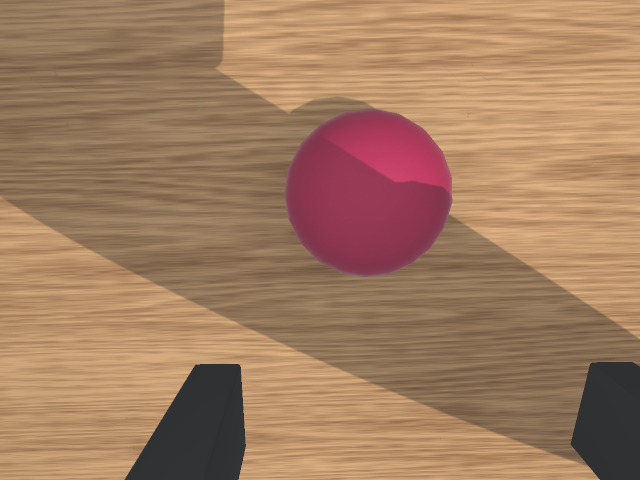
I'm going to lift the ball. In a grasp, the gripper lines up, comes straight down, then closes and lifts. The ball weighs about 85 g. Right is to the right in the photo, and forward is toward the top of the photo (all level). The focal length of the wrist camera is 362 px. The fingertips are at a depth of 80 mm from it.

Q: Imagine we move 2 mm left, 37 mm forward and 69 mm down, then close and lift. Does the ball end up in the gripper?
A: Yes

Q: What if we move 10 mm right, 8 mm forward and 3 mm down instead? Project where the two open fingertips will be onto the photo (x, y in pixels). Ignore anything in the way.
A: [290, 367] and [624, 366]

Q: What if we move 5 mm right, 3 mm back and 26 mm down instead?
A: [278, 352] and [533, 351]

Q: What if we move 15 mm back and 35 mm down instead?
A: [266, 367] and [494, 366]

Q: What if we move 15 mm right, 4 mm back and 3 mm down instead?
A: [312, 415] and [632, 412]
